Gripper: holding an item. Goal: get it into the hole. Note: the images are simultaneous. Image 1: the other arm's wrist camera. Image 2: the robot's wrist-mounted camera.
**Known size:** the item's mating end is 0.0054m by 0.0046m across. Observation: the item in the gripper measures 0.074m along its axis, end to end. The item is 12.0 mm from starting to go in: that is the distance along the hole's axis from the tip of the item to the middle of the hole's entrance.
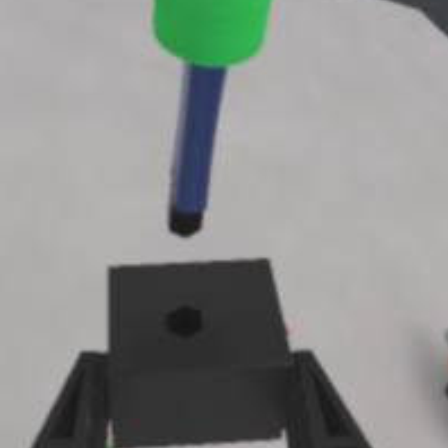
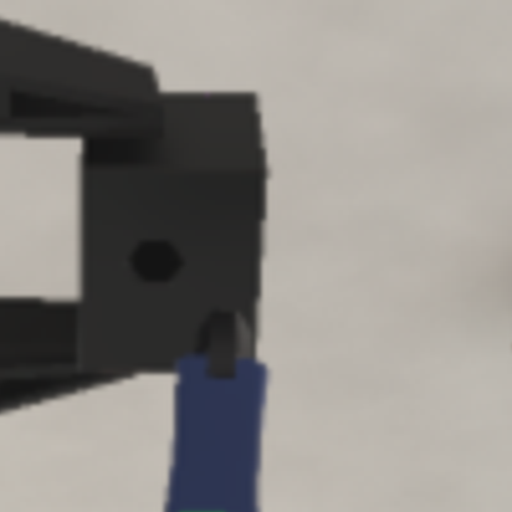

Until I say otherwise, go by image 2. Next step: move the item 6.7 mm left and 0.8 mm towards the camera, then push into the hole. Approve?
No. Tilt the item's tail end 5° right and 3° towards the camera, pivoting on its tip. Then make that move, and slide it straight in.
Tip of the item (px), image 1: x=183, y=225
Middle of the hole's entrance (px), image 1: x=184, y=320
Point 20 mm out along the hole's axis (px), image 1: x=186, y=219
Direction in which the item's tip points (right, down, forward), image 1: [-0.08, 0.77, 0.64]
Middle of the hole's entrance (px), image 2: x=155, y=262
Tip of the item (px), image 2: x=225, y=328
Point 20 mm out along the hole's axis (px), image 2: x=156, y=370
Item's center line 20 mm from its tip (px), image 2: x=215, y=462
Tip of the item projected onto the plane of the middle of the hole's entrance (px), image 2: x=220, y=265
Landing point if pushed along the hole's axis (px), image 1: x=182, y=283
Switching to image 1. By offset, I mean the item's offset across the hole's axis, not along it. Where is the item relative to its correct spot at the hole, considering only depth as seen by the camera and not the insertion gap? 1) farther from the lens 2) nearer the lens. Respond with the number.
1
